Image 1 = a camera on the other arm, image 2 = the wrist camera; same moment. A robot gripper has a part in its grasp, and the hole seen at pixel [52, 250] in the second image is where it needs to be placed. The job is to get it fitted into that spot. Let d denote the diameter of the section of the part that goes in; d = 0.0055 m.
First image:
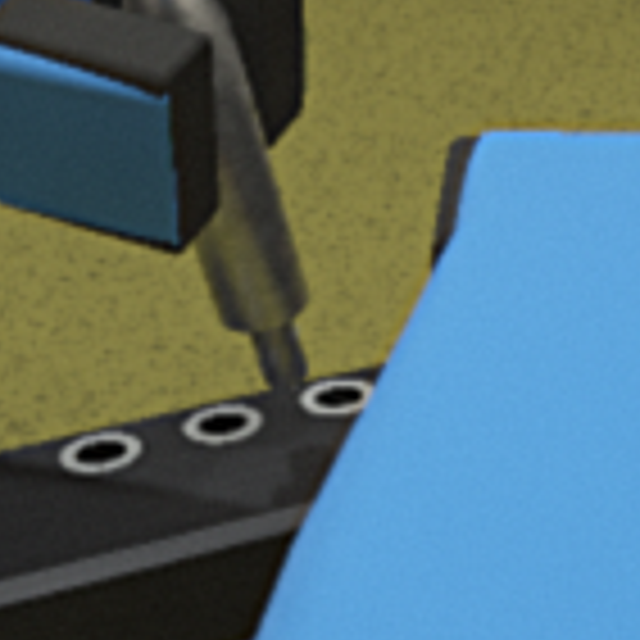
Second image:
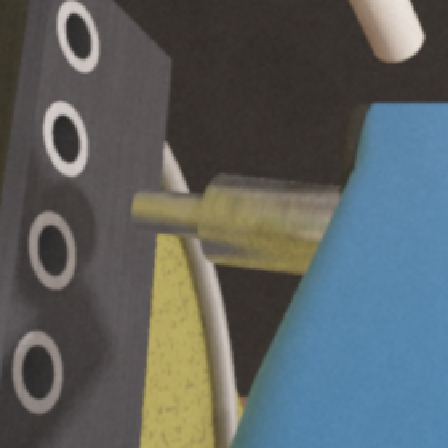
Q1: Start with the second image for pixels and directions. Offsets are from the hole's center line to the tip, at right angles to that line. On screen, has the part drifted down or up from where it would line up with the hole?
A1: Up
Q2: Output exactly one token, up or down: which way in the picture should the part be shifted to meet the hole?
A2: down
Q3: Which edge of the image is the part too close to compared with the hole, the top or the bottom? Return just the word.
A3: top
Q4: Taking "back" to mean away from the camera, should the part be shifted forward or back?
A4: forward
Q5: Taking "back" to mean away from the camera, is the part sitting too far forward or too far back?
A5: too far back
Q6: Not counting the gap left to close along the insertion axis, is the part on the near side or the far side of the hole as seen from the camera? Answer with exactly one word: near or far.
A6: far
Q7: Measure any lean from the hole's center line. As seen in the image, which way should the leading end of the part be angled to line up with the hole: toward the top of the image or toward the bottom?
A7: bottom
